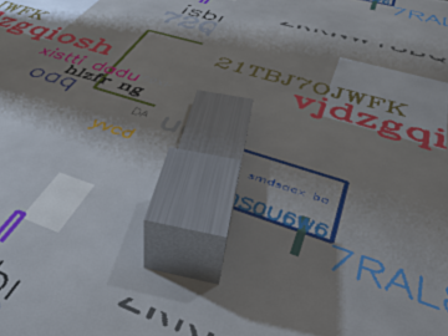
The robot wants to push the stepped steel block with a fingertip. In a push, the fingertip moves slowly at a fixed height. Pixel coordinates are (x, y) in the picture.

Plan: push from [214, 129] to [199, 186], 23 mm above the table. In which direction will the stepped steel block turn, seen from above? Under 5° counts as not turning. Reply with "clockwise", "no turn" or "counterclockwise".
no turn

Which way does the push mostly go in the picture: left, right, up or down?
down
